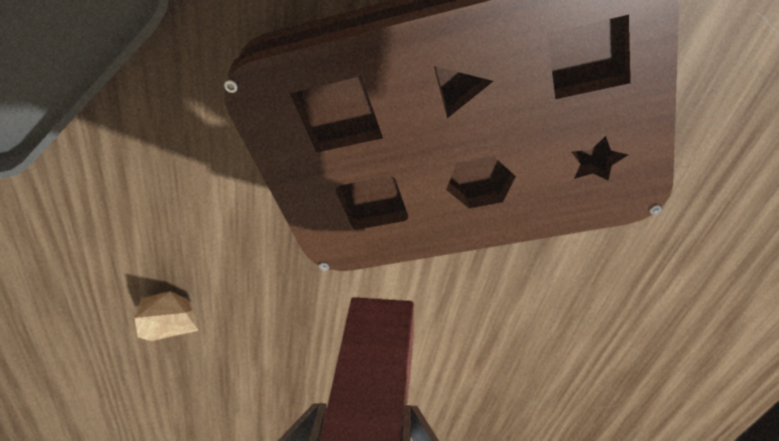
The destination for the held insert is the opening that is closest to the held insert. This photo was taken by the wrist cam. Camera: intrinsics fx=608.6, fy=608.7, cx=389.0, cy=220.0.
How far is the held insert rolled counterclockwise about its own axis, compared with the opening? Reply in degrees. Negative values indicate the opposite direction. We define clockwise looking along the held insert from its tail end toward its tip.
-15

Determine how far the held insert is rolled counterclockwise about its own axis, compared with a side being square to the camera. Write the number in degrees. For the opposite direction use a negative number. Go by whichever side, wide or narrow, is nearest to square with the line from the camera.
+7

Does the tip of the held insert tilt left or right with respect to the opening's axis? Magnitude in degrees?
Right, 4 deg

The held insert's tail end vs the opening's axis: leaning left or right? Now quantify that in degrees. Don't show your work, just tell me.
Left, 4 deg

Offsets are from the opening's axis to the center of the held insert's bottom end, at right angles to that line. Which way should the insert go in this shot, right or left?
It should go left.

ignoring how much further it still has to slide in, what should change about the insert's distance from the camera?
make it closer

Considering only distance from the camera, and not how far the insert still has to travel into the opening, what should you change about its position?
Move it closer to the camera

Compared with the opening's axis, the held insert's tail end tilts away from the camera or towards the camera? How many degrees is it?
Towards, 5 deg

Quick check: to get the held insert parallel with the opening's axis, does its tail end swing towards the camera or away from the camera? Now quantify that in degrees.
Away, 5 deg

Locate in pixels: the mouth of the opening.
(372,203)

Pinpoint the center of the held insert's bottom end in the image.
(383,319)

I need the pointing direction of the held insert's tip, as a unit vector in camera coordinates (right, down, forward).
[0.11, -0.60, 0.79]

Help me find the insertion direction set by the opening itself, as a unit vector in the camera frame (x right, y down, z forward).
[0.04, -0.68, 0.74]

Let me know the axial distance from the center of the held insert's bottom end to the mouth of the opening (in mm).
44.4 mm

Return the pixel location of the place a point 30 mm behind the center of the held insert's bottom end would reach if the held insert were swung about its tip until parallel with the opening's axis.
(377,409)

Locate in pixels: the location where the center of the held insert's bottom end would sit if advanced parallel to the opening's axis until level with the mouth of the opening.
(389,219)

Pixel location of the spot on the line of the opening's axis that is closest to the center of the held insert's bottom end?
(363,303)
